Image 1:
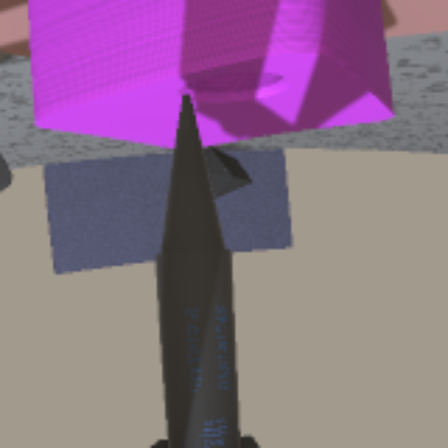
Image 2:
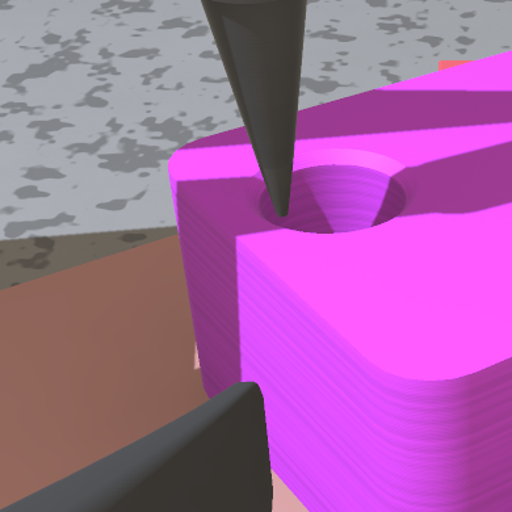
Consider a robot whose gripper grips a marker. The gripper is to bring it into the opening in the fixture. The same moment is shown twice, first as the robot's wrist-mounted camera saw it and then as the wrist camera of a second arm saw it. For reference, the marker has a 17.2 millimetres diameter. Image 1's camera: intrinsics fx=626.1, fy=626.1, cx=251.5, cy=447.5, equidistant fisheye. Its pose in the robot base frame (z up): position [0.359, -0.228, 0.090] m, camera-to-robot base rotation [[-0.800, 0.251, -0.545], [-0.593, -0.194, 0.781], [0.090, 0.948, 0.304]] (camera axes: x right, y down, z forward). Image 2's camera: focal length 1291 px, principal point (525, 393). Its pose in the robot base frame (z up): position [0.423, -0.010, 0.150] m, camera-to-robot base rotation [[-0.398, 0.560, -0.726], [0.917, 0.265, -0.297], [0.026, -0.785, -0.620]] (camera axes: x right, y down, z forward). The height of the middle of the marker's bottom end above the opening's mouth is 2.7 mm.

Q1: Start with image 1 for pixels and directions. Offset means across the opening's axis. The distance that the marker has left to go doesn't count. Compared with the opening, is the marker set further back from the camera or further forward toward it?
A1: Further forward
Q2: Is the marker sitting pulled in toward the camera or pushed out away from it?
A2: Pulled in toward the camera, 8.0 mm.
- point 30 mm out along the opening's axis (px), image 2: (318, 3)
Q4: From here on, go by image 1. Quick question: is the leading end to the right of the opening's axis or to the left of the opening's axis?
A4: left
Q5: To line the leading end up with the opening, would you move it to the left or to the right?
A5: right
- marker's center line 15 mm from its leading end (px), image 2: (270, 123)
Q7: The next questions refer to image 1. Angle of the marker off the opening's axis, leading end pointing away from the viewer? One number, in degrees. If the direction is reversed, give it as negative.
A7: 1
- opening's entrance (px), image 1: (235, 88)
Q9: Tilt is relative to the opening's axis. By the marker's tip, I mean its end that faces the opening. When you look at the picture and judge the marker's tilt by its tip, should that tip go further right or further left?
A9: The tip should go further left.
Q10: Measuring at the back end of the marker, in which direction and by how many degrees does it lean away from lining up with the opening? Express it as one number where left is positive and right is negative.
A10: +3°
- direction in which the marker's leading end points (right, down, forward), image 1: [-0.04, -0.96, -0.28]
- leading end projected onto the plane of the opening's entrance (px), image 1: (185, 84)
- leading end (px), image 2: (282, 213)
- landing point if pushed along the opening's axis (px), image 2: (283, 229)
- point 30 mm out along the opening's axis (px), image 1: (246, 208)
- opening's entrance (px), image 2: (332, 188)
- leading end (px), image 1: (186, 95)
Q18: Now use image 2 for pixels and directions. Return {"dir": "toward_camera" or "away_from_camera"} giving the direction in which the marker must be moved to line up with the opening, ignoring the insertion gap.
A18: {"dir": "away_from_camera"}
